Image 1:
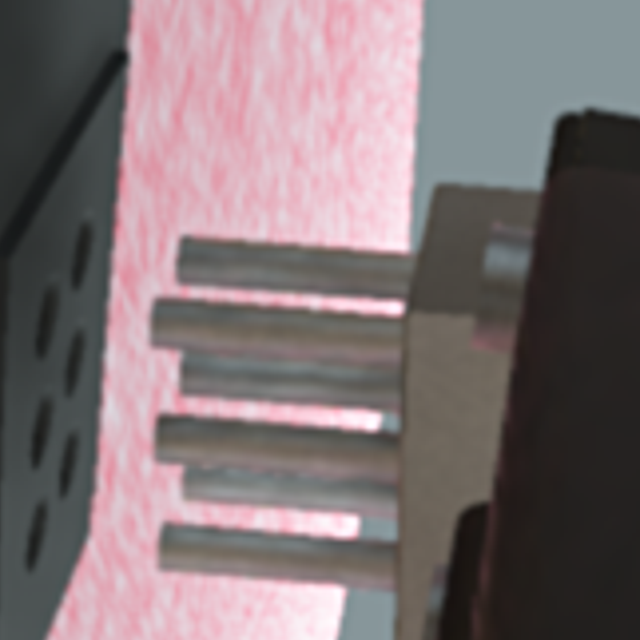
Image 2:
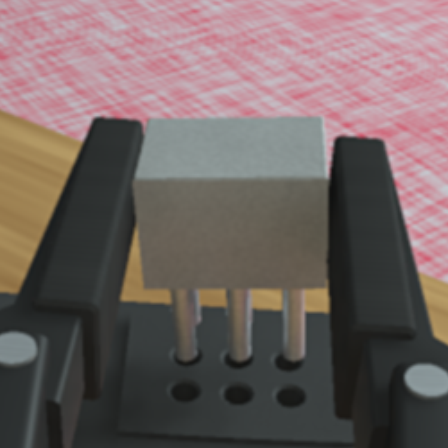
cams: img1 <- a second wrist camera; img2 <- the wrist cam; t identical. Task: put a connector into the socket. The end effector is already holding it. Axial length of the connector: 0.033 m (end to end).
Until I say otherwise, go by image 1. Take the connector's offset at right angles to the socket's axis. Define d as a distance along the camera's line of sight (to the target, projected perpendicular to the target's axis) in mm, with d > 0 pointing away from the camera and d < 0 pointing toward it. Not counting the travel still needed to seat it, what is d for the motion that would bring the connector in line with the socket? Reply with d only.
-1.0

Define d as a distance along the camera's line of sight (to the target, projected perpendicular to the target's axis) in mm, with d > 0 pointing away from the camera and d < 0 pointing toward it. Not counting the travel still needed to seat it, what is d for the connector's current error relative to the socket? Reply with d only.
1.0

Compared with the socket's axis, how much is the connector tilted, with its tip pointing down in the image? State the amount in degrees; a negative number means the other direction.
6

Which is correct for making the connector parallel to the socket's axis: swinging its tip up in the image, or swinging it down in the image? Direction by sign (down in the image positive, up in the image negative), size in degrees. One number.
-6

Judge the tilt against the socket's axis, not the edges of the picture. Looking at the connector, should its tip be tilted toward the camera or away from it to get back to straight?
toward

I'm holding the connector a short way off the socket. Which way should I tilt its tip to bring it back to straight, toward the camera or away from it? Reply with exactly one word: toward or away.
toward

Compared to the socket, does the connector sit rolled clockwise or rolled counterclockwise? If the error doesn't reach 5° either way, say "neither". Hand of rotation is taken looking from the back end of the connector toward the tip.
neither
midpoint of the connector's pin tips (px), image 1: (170, 404)
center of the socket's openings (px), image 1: (59, 392)
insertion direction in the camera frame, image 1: [-0.98, -0.19, -0.06]
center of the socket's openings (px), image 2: (236, 375)
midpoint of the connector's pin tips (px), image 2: (240, 336)
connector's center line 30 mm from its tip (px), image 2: (233, 165)
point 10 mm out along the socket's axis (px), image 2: (241, 326)
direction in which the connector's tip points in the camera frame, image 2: [0.03, 0.86, 0.51]
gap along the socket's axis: 6.9 mm
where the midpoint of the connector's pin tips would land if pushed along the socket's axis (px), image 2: (237, 369)
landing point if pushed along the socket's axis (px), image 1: (64, 383)
